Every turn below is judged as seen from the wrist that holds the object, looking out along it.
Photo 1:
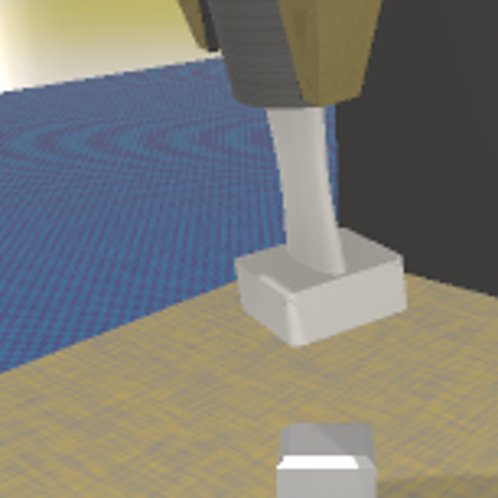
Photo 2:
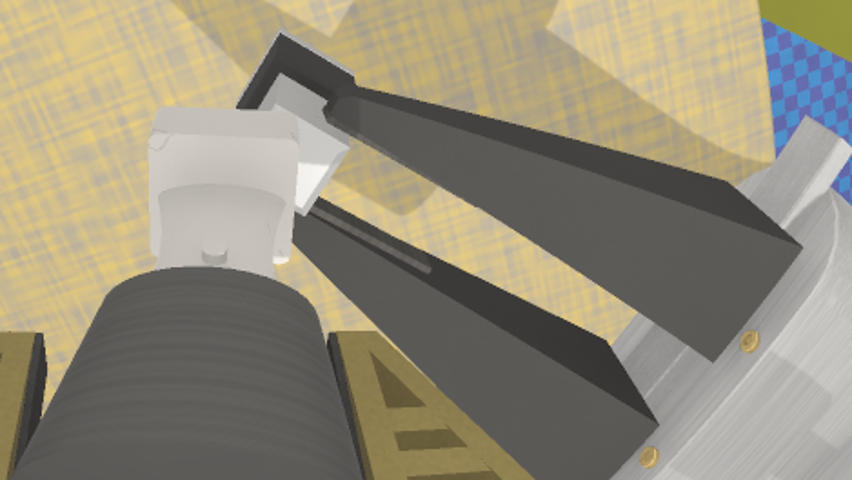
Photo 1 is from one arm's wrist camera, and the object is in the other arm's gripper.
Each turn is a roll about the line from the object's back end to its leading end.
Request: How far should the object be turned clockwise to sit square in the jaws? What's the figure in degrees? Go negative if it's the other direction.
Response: 0
